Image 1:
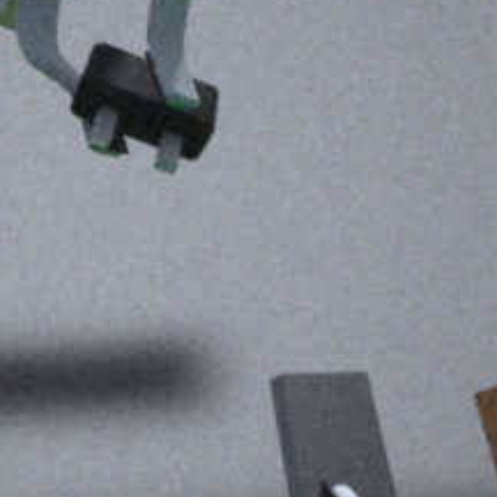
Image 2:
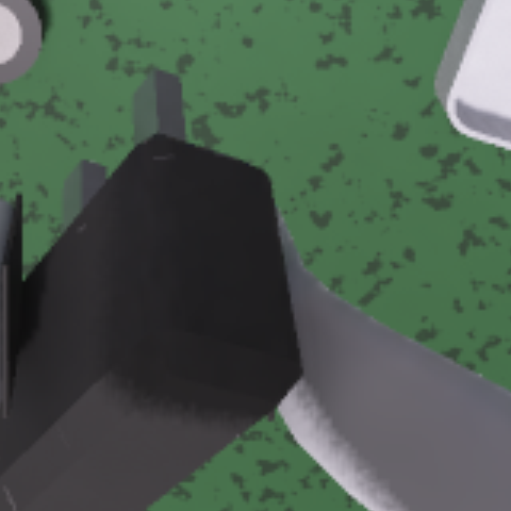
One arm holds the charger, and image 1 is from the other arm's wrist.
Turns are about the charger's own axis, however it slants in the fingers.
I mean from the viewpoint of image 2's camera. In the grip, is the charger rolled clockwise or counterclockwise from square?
Clockwise
